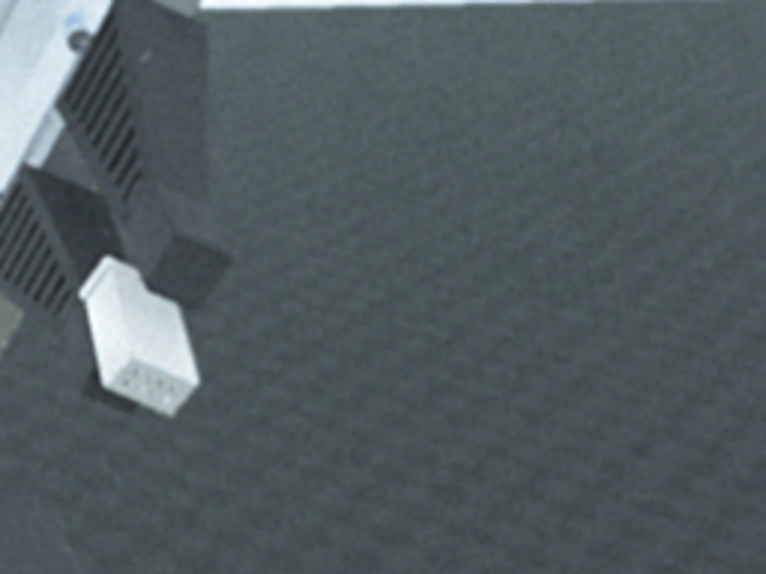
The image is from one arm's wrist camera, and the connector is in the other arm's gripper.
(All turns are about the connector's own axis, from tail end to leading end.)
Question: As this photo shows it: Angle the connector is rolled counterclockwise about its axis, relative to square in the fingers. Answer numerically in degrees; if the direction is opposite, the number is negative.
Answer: -2.6
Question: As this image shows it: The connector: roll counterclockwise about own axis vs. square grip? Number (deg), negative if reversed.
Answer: -2.6
